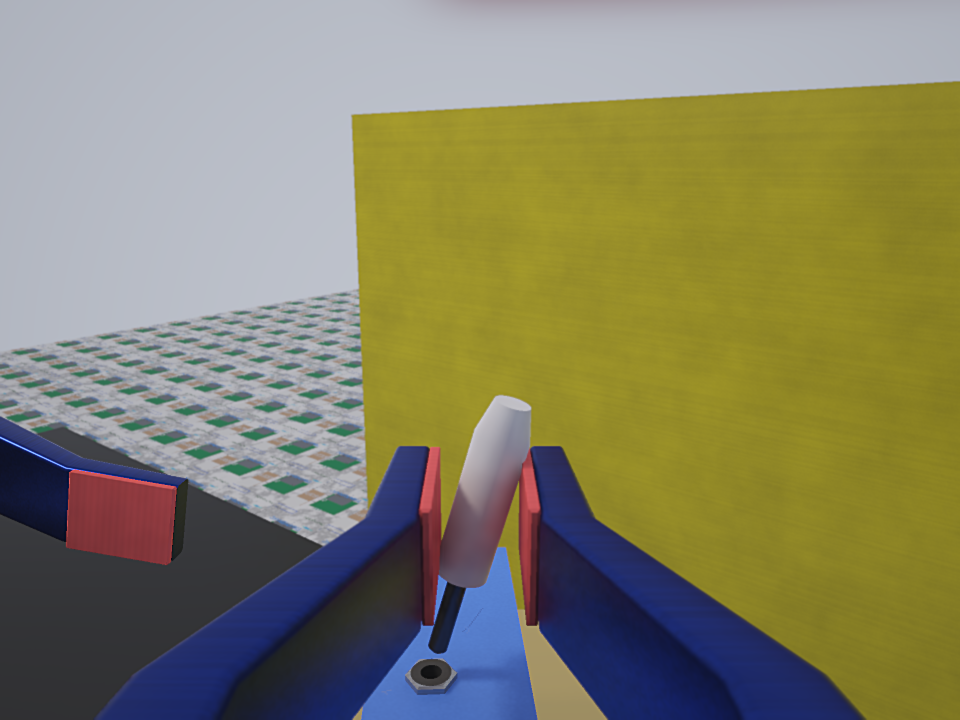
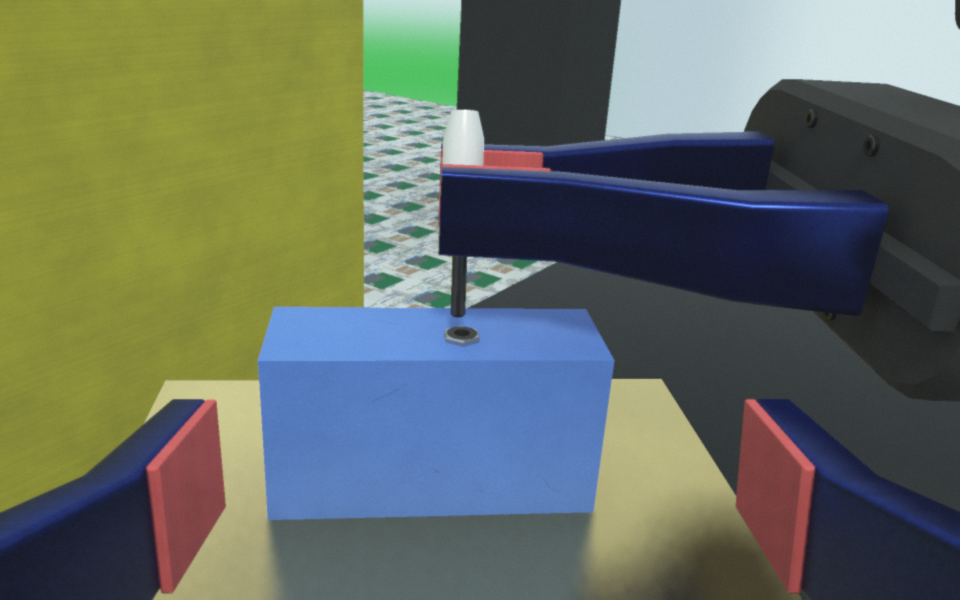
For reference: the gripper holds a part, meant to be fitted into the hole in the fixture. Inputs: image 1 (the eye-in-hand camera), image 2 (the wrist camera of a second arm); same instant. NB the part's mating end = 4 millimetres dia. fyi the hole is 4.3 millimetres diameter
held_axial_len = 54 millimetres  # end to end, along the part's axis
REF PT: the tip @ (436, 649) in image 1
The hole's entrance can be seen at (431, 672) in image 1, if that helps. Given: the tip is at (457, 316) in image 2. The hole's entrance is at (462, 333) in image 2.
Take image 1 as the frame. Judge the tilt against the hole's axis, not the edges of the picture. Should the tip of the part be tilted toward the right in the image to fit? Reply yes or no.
yes
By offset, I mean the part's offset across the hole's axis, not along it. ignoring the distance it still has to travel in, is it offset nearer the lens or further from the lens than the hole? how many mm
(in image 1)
further from the lens, 1 mm
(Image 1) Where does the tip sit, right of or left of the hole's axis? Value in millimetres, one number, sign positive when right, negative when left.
1
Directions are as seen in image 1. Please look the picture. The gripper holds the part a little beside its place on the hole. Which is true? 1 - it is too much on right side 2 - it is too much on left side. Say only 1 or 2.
1
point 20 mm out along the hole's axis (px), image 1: (429, 583)
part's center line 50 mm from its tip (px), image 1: (507, 421)
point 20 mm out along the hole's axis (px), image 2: (465, 263)
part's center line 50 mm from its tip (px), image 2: (464, 126)
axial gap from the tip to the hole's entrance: 4 mm
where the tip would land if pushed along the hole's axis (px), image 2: (457, 331)
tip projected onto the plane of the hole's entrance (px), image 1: (437, 667)
